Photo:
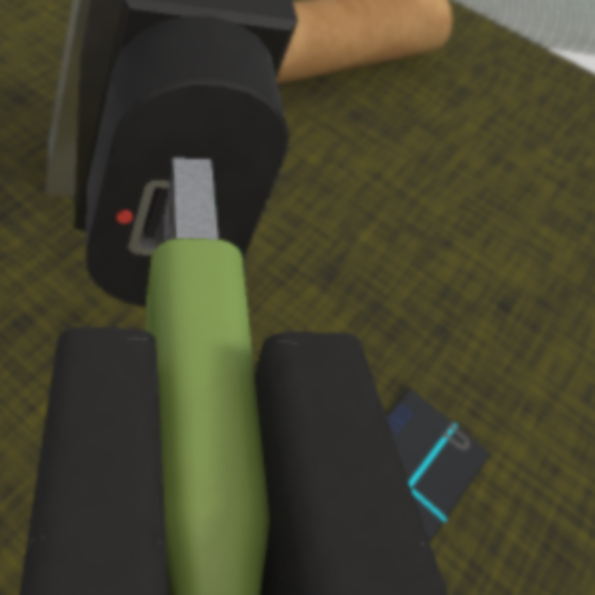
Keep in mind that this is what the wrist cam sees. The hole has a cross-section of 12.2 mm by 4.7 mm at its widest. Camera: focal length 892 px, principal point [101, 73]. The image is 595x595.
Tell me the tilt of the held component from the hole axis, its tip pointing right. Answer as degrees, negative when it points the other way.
1
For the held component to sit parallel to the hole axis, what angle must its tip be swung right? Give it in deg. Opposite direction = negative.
-1
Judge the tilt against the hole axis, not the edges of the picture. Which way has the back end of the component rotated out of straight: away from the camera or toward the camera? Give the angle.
Away from the camera, 5°
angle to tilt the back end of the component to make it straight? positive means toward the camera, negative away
+5°
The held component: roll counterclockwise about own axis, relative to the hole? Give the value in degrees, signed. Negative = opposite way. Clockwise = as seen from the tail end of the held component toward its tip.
8
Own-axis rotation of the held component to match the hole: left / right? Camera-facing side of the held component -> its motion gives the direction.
Right
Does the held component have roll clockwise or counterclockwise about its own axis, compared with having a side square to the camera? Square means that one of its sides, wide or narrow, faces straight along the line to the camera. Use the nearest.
Clockwise
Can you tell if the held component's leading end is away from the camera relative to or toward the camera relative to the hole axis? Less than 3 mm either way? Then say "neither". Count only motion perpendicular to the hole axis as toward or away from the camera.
Toward
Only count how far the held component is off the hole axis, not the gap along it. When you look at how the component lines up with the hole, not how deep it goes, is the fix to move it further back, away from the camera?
Yes
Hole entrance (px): [162, 220]
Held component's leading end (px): [187, 190]
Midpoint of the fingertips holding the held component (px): [200, 393]
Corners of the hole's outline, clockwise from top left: [154, 186], [190, 190], [170, 251], [136, 247]
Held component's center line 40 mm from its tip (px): [208, 553]
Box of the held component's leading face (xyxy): [164, 156, 211, 221]
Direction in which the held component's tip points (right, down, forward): [0.02, -0.69, 0.72]
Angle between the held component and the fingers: 5°
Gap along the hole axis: 5.7 mm
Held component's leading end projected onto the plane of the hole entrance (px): [183, 156]
